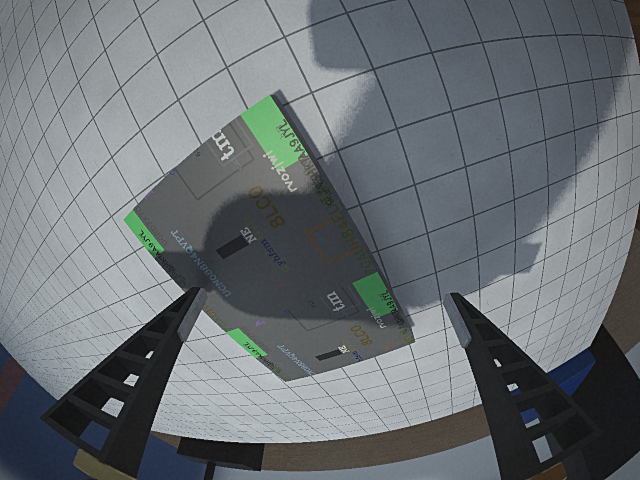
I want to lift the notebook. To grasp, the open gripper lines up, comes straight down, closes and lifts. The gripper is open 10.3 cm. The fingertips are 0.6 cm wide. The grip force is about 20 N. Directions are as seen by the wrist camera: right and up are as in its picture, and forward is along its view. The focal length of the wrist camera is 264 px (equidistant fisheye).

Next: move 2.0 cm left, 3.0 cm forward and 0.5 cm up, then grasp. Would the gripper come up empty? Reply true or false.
true

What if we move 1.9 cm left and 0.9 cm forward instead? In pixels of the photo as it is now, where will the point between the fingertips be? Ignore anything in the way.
[282, 294]

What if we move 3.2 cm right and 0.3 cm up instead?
[402, 289]
